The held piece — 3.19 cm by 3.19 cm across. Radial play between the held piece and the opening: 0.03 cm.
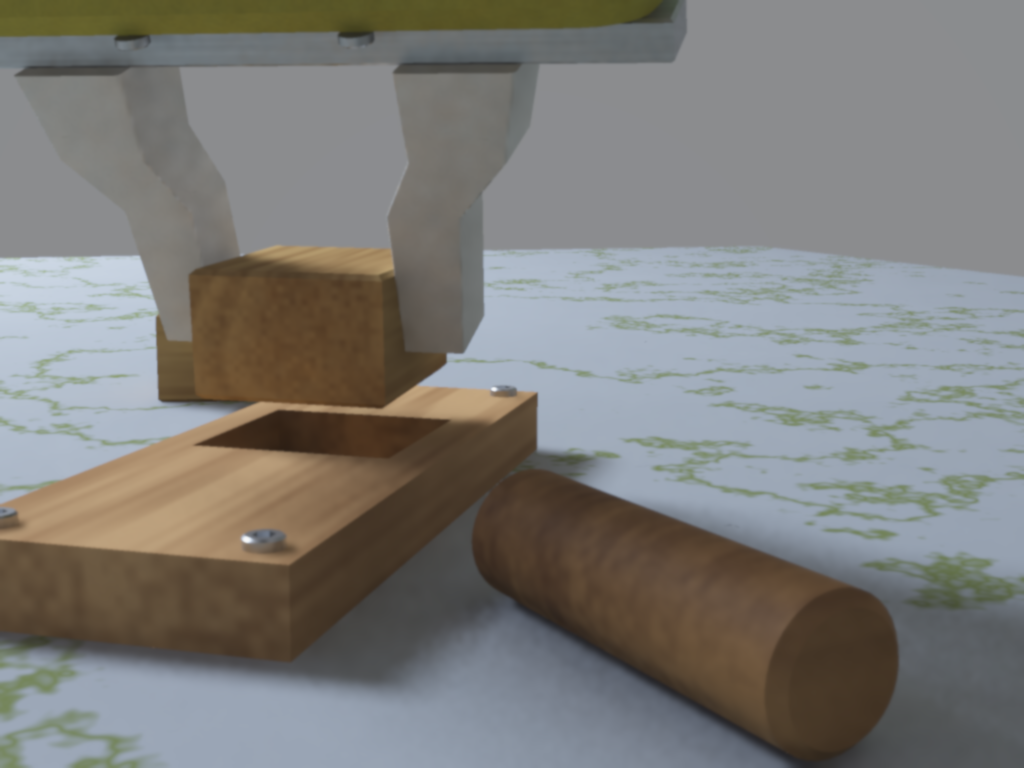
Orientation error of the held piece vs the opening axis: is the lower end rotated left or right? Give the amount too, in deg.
right, 1°
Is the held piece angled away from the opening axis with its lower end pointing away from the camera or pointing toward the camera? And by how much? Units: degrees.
away, 3°
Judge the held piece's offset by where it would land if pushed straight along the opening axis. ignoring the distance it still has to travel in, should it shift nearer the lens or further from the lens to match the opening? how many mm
nearer the lens, 4.5 mm
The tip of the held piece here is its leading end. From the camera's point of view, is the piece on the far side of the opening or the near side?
The far side
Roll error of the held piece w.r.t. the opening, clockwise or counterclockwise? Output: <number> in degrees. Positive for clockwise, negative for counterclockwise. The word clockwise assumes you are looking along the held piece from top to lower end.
0
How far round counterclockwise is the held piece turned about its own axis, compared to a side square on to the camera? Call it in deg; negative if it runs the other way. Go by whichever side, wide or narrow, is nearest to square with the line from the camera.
-23
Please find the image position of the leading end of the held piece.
(327, 382)
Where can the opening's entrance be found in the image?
(328, 431)
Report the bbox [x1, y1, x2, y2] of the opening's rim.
[191, 409, 452, 458]
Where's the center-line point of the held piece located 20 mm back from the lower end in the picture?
(323, 264)
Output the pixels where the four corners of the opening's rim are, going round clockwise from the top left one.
(191, 445), (278, 409), (452, 419), (388, 458)
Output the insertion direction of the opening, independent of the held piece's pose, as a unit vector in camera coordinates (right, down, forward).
[-0.01, 0.99, 0.16]
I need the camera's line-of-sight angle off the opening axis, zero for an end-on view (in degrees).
79°
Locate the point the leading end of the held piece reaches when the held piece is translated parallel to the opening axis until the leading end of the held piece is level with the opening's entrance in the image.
(328, 426)
